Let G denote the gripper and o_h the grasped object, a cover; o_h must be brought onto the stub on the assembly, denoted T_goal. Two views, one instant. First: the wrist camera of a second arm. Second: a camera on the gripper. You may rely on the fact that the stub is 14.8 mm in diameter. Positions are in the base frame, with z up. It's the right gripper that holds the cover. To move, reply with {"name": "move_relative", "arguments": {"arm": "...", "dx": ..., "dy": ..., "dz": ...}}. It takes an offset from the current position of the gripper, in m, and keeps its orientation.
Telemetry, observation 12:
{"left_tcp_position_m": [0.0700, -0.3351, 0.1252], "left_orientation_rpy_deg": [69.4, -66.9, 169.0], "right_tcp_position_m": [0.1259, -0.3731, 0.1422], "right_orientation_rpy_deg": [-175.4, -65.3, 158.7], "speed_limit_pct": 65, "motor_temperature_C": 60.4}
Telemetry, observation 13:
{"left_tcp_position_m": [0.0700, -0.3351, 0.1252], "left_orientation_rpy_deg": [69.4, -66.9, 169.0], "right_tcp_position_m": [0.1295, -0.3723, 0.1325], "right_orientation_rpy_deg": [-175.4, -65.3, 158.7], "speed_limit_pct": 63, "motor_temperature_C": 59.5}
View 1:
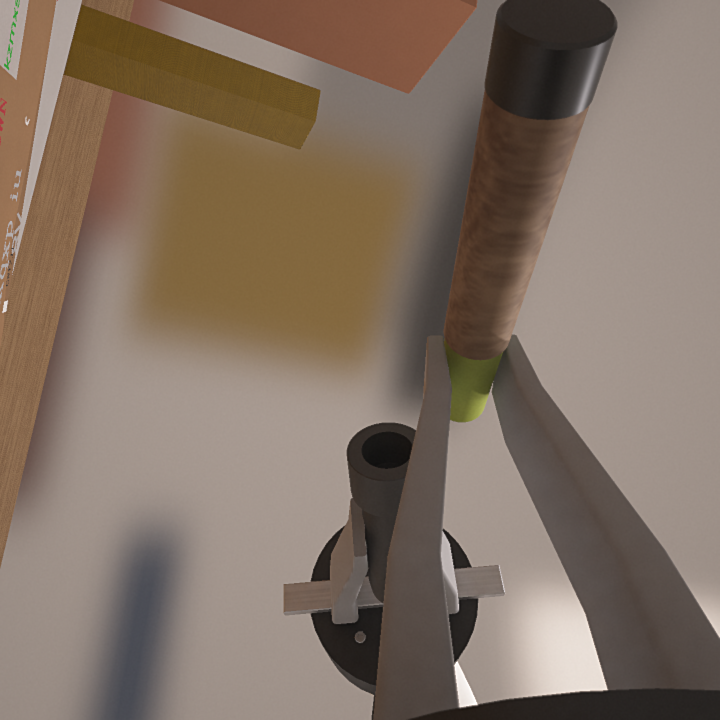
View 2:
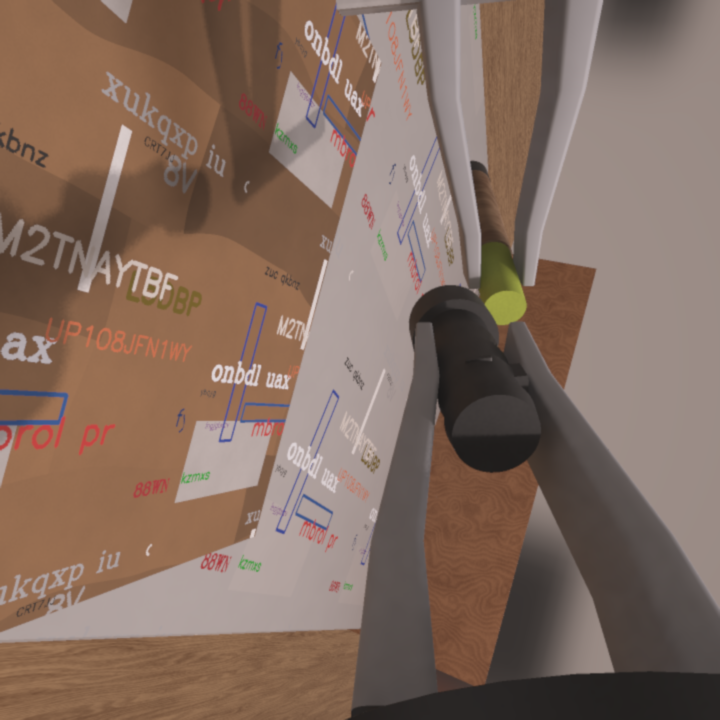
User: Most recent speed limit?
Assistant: 63%
